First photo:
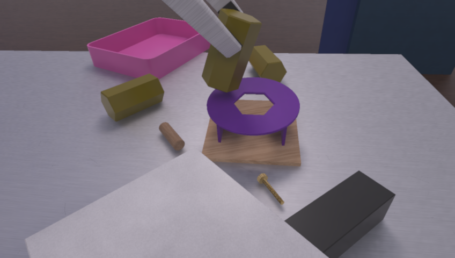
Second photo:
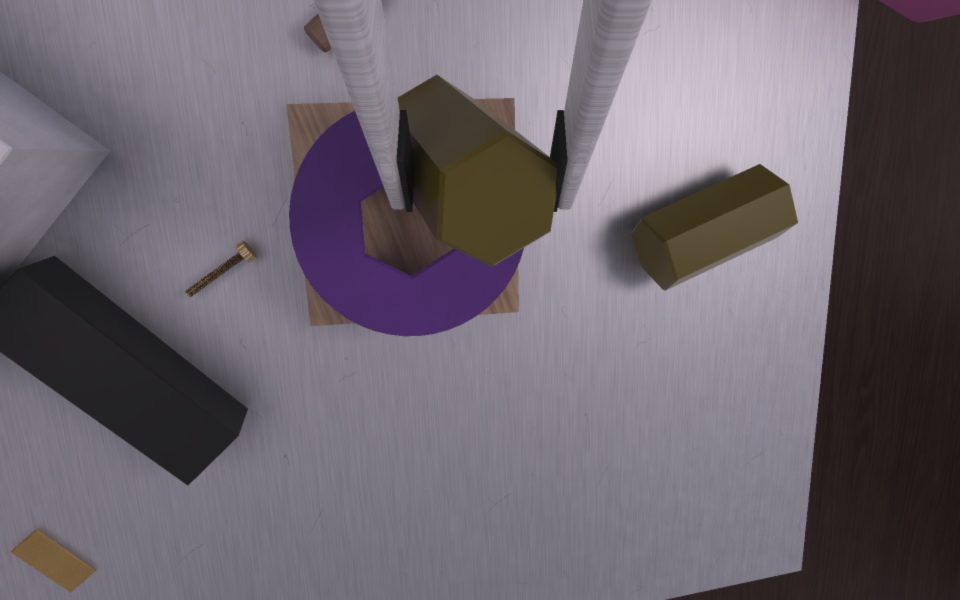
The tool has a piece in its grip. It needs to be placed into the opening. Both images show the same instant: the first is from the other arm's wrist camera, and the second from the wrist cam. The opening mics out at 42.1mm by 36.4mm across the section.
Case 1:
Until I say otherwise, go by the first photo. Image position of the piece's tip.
(219,83)

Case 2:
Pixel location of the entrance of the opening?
(253,102)

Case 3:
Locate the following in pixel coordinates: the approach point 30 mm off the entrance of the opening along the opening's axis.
(254,77)

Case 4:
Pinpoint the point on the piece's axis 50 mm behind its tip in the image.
(234,36)

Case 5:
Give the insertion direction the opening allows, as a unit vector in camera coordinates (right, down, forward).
[0.05, 0.73, 0.68]

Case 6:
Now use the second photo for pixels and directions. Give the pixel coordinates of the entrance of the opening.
(408,226)

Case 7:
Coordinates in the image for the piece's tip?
(433,131)

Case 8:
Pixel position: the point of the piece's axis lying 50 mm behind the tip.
(477,178)

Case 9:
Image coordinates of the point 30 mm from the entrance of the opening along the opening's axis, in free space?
(409,235)

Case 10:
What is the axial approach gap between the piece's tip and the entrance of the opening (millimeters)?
15 mm

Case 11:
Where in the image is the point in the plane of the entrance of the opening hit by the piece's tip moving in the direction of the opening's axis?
(431,132)

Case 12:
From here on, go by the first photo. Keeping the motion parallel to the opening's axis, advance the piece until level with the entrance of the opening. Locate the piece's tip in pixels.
(220,95)

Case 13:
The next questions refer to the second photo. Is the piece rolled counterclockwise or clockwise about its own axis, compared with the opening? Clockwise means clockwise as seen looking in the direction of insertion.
clockwise

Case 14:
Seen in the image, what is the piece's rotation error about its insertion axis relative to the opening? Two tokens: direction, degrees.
clockwise 3

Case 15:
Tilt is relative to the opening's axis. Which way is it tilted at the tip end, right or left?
left

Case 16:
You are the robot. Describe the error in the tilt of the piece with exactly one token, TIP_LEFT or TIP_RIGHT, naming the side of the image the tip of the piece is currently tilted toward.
TIP_LEFT

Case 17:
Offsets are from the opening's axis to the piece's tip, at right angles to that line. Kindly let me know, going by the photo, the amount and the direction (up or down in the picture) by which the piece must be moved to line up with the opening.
Down, 37 mm

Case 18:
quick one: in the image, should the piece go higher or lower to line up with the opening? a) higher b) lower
b

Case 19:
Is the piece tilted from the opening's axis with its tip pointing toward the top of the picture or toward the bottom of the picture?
up

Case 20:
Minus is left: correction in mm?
-10 mm

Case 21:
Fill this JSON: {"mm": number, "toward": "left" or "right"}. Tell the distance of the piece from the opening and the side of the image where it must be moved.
{"mm": 10, "toward": "left"}

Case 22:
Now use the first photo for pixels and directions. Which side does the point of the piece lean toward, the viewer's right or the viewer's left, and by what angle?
The viewer's left, 20°

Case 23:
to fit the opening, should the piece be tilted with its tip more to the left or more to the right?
right

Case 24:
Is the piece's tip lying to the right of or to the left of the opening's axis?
left

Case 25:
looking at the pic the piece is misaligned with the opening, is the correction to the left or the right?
to the right

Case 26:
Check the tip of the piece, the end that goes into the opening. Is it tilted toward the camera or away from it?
Toward the camera

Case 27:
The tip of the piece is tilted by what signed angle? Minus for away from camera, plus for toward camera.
+10°
